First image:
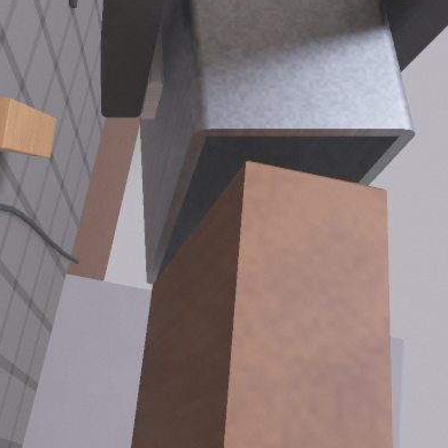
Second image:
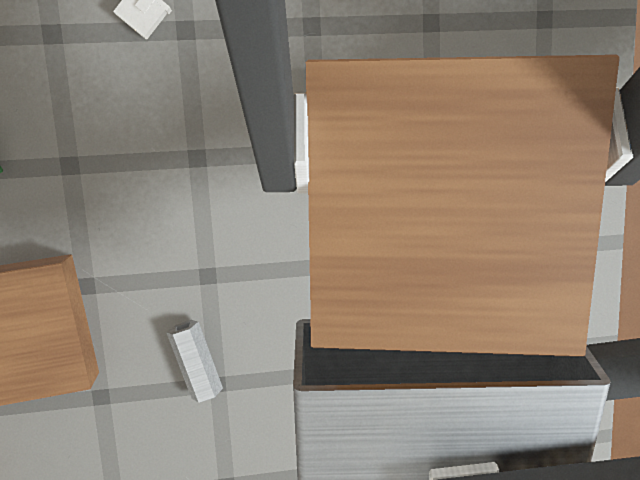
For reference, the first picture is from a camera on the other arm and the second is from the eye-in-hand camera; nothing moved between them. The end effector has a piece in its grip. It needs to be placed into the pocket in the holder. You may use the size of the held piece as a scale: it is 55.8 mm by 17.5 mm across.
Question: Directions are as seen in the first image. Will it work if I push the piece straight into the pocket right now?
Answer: Not yet. Tilt the piece's tail end 10 degrees right and 3 degrees away from the camera, pivoting on its leading end. Roll it 6 degrees counterclockwise, as seen from its tail end. Then push it straight in.
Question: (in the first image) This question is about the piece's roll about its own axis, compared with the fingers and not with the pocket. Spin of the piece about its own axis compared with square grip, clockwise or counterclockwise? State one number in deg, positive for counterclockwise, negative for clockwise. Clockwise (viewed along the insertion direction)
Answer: -6
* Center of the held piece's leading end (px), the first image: [242, 246]
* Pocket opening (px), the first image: [246, 227]
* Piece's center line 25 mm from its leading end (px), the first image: [230, 410]
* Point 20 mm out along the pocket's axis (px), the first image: [260, 354]
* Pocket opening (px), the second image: [440, 349]
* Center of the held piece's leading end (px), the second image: [440, 334]
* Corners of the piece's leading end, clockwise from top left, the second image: [319, 315], [560, 322], [584, 357], [311, 348]
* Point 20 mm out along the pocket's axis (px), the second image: [447, 269]
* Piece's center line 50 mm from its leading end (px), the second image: [451, 103]
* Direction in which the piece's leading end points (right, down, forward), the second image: [0.01, 0.96, 0.27]
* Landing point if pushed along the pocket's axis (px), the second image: [439, 346]
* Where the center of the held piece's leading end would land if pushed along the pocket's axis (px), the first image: [240, 227]
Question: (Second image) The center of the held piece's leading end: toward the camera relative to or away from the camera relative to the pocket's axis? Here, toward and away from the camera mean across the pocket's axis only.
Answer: Away
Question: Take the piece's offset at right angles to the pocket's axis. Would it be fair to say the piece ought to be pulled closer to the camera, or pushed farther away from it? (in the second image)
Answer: pulled
